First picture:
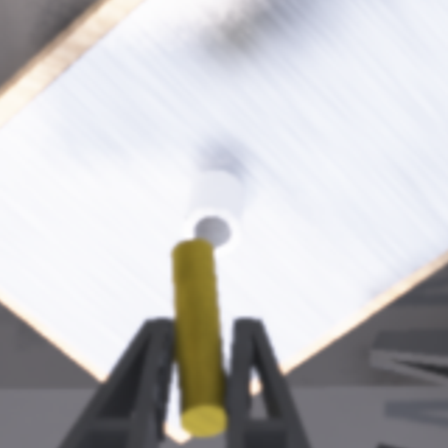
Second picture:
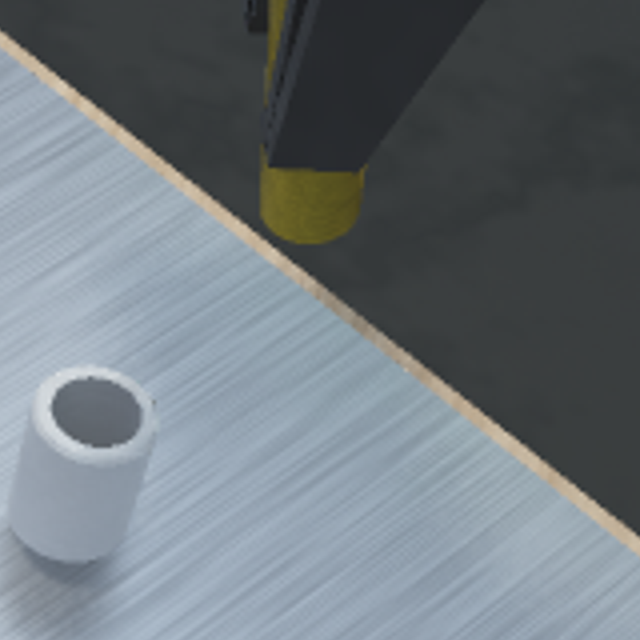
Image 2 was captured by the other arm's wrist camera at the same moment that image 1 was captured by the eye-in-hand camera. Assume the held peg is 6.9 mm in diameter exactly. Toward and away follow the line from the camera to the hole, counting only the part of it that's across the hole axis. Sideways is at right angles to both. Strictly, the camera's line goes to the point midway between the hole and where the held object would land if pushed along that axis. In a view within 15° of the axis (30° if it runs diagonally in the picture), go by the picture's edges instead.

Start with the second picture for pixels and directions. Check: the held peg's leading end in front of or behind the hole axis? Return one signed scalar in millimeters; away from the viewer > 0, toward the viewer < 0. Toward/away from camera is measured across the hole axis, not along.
4.4
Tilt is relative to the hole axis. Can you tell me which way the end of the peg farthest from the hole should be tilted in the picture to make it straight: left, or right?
Right
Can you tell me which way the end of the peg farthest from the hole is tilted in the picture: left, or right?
Left
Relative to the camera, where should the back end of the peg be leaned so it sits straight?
Away from the camera
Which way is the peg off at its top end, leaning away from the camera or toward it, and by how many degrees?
Toward the camera, 10.5°
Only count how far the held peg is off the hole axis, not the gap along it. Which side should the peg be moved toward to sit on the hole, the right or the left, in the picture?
left
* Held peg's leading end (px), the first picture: (192, 253)
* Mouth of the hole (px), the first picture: (212, 232)
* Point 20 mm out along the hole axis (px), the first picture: (203, 301)
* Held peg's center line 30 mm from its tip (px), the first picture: (204, 413)
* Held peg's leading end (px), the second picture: (309, 204)
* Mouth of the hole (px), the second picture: (96, 412)
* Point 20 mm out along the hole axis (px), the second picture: (148, 231)
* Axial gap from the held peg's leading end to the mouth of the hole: 22.5 mm
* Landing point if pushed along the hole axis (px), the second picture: (235, 409)
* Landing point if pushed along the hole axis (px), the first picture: (203, 178)
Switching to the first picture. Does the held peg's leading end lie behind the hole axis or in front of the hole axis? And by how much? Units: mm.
In front, 10.6 mm
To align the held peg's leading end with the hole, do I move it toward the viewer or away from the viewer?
Away
